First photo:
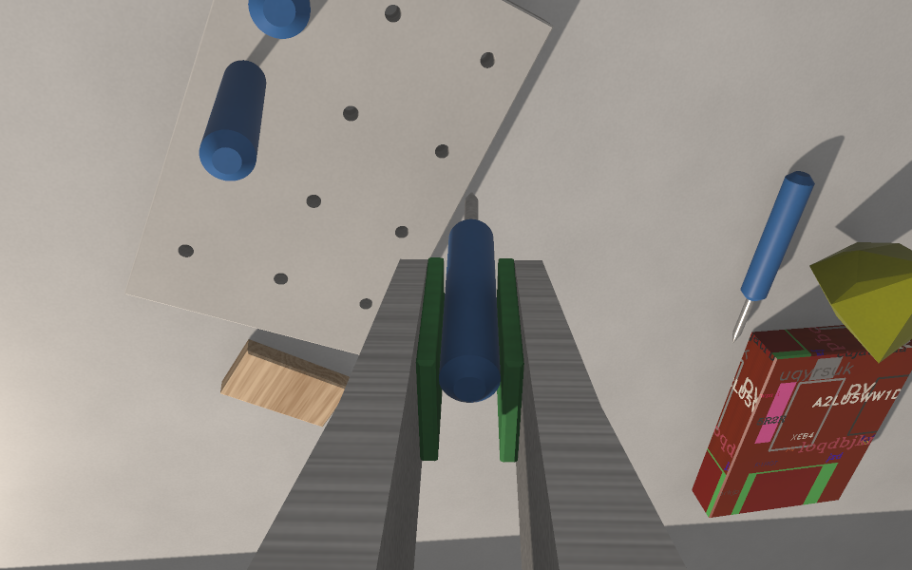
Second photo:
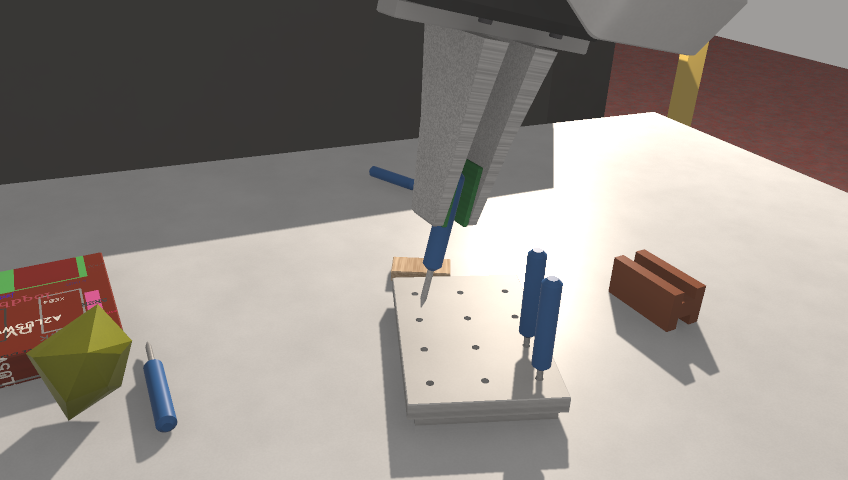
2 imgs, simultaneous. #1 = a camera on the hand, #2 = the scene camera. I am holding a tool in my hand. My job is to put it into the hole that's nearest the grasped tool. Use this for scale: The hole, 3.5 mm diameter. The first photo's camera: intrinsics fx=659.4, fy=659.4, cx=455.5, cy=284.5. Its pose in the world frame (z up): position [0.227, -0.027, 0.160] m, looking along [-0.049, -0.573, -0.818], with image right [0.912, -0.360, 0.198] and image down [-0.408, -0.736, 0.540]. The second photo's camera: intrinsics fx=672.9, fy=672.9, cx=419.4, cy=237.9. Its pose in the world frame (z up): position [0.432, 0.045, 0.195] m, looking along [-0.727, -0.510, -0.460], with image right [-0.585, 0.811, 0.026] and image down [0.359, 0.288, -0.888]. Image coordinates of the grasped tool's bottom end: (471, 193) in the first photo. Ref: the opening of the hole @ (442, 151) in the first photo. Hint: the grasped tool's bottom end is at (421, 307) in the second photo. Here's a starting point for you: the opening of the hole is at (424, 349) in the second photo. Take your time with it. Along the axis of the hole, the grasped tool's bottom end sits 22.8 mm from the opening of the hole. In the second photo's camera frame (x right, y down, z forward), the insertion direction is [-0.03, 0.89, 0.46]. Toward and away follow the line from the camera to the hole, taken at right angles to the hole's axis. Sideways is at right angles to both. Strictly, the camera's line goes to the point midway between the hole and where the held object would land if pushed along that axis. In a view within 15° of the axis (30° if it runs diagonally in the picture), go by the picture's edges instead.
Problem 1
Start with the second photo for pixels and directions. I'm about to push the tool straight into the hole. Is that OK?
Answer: No. Swing the tool's tail end 11.3° left and 6.2° toward the camera, pivoting on its tip. Shift the tool 2 mm right and 1 mm away from the camera. Then guide it straight in.
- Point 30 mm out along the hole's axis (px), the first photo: (469, 207)
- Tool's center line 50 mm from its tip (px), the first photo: (470, 334)
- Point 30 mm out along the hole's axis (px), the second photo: (426, 292)
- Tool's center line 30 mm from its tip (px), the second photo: (437, 244)
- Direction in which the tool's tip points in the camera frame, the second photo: [-0.22, 0.91, 0.36]
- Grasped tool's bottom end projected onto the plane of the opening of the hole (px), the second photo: (419, 350)
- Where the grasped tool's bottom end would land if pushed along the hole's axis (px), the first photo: (450, 152)
